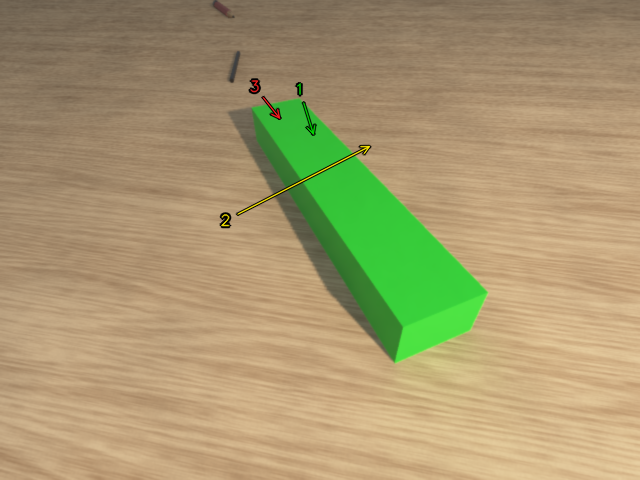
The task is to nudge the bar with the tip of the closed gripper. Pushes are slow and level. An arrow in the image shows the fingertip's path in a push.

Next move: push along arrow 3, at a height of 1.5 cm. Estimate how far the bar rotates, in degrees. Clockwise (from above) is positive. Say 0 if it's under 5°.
0
